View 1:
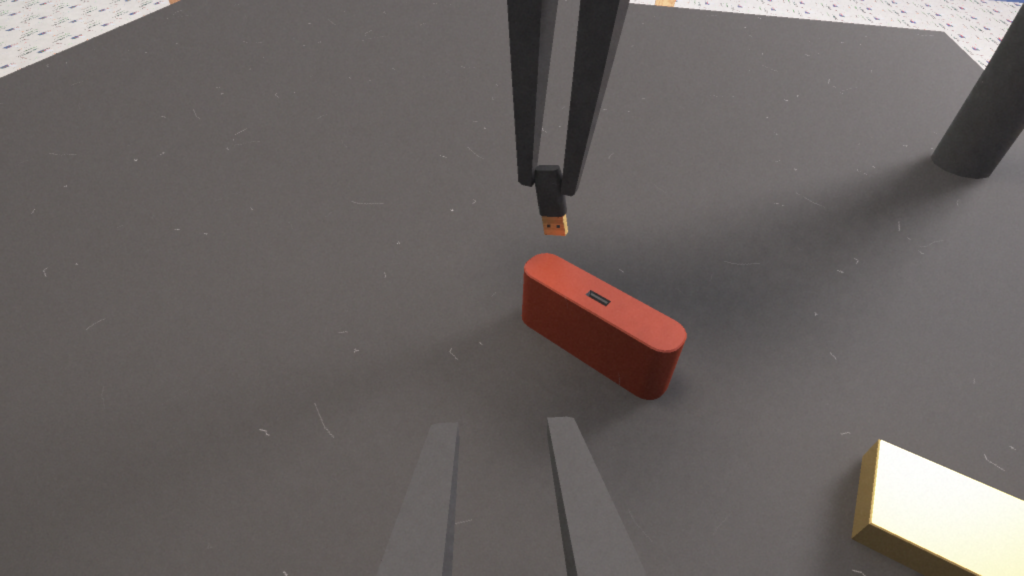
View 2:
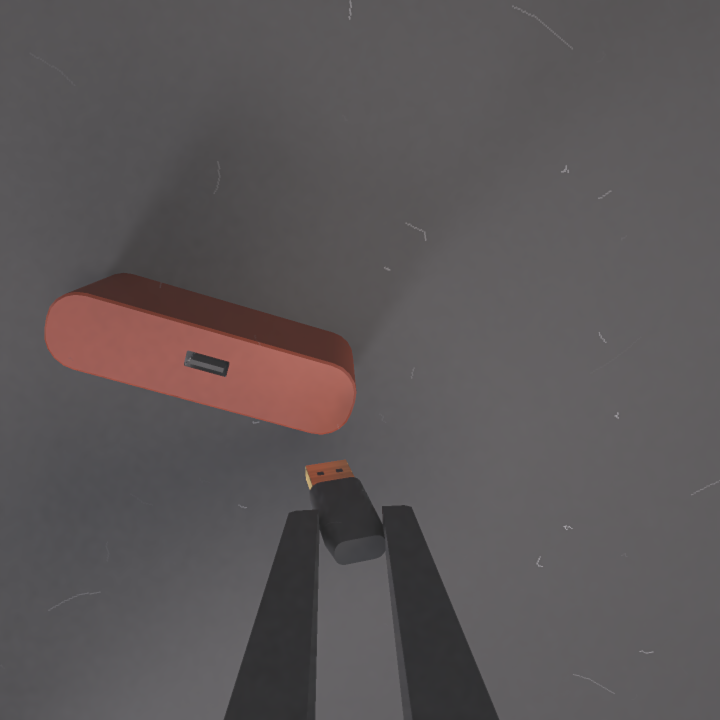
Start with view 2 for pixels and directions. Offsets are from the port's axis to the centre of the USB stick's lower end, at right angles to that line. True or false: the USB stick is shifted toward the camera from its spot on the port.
False
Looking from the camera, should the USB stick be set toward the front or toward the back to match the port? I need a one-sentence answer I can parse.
It should be set toward the front.
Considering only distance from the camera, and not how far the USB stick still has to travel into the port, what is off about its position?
It is too far from the camera
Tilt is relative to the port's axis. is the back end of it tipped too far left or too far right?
right
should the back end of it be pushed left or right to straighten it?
left
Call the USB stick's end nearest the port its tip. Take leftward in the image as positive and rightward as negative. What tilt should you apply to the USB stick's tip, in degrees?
-13°
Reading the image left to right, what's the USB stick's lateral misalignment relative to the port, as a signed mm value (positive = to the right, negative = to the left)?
+40.8 mm
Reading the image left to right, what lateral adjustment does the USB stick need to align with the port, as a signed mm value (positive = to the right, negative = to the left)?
-40.8 mm
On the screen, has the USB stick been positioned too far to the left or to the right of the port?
It has been positioned too far to the right.
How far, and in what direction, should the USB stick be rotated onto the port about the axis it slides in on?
19 degrees clockwise
